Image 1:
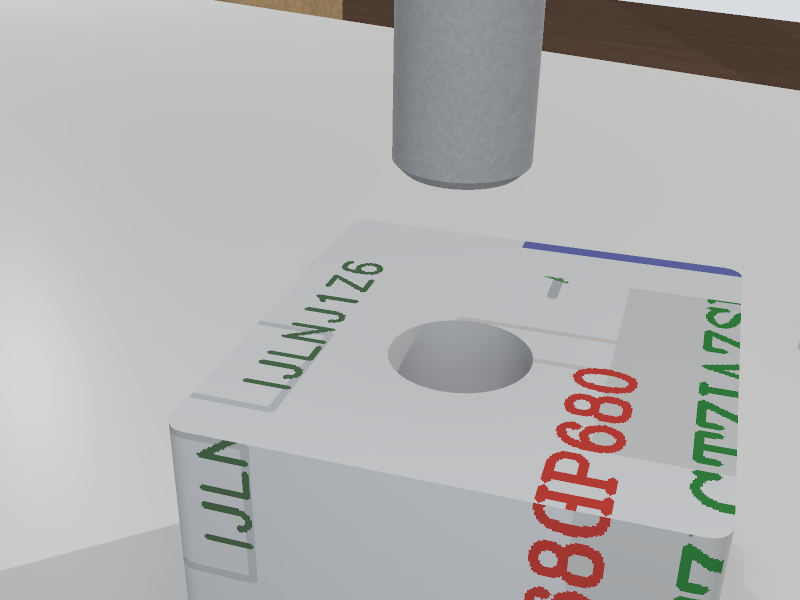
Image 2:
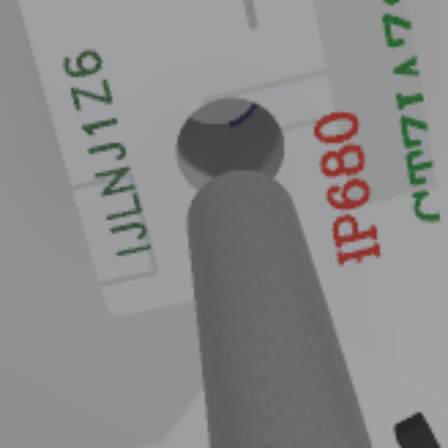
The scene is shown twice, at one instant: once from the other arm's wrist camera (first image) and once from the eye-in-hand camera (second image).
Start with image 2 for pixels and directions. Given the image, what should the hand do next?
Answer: It's lined up and straight, so guide it straight in.
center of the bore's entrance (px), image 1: [460, 354]
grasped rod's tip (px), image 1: [461, 168]
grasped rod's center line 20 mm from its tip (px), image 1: [467, 36]
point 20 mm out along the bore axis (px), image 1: [465, 246]
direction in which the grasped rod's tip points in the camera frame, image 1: [-0.02, 0.89, 0.46]
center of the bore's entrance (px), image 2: [230, 150]
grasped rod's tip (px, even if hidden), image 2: [240, 217]
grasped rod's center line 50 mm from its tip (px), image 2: [270, 357]
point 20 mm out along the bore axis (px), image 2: [238, 185]
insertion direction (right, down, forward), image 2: [0.05, -0.34, 0.94]
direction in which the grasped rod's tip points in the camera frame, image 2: [0.04, -0.34, 0.94]
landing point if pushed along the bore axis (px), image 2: [227, 154]
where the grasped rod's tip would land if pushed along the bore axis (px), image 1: [453, 356]
